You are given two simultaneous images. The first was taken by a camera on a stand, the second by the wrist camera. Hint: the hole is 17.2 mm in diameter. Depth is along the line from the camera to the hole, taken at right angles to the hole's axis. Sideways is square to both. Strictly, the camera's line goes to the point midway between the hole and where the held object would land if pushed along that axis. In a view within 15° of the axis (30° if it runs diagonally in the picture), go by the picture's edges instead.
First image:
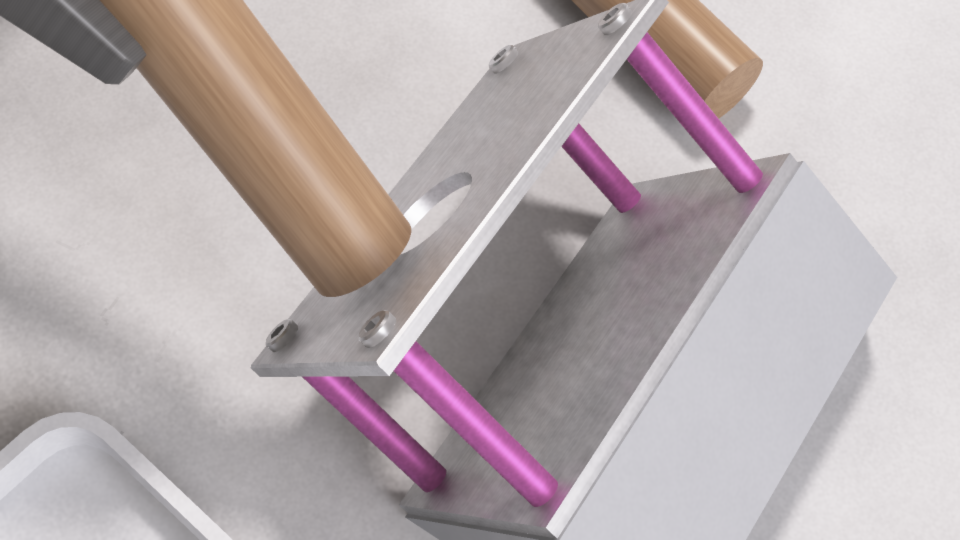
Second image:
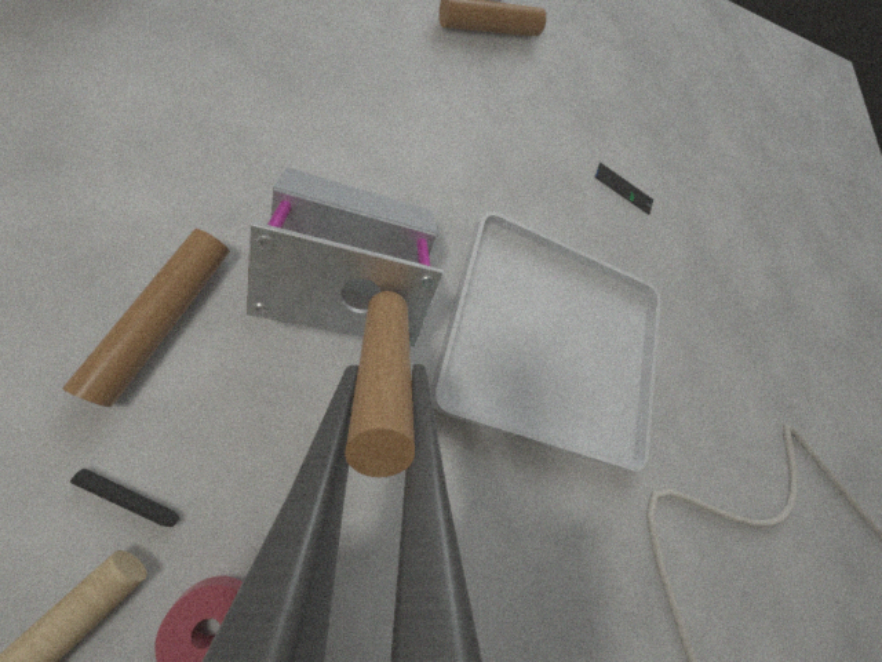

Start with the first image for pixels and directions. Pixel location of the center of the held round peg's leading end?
(363,257)
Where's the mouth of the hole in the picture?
(427,213)
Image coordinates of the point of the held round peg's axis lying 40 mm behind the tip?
(193,38)
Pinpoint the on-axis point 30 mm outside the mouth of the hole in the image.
(287,67)
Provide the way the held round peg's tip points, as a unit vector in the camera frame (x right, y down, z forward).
[0.52, 0.72, 0.46]
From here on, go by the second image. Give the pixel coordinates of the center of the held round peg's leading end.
(387,309)
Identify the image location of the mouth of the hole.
(361,296)
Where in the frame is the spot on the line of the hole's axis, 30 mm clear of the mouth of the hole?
(356,343)
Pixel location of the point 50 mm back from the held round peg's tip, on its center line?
(384,381)
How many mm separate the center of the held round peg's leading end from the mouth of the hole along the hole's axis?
3.2 mm
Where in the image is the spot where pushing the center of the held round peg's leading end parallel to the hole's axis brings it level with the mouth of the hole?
(387,305)
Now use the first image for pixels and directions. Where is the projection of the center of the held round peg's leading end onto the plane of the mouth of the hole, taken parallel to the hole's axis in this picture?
(378,271)
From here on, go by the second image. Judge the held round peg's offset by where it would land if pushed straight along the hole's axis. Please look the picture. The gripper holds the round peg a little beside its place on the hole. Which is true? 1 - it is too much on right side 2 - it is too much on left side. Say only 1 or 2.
1
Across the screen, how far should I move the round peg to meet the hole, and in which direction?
11.2 mm to the left
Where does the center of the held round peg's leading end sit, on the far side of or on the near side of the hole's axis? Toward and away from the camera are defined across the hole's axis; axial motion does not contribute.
far side
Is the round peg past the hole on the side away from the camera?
Yes
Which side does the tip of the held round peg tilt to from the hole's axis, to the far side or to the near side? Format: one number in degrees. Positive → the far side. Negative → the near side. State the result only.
+9
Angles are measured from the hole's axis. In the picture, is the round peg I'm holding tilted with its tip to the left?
No
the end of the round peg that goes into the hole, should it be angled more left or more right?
left
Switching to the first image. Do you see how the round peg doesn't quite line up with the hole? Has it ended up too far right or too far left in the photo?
It's ended up too far left.
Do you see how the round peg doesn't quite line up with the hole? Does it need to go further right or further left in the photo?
It needs to go further right.
